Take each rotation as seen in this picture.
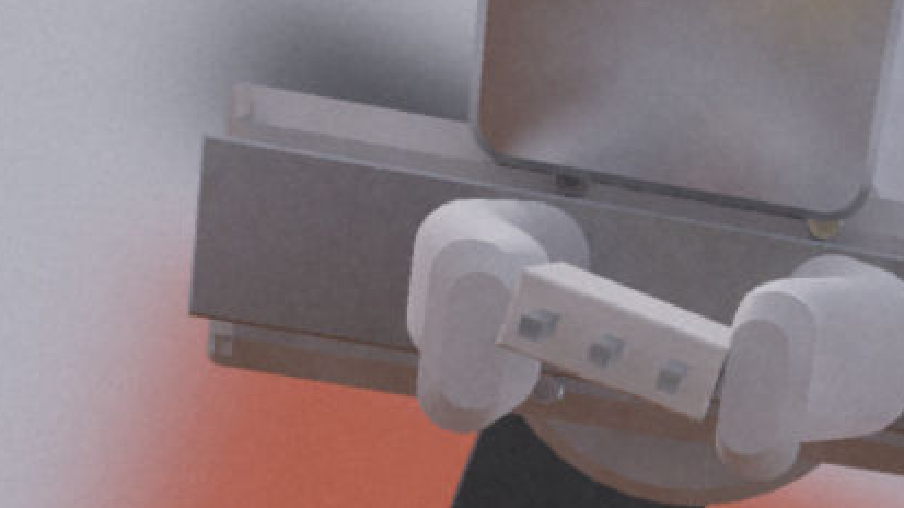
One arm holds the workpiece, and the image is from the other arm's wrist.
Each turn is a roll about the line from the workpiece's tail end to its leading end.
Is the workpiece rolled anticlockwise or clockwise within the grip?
clockwise
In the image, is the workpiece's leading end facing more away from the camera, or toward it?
toward
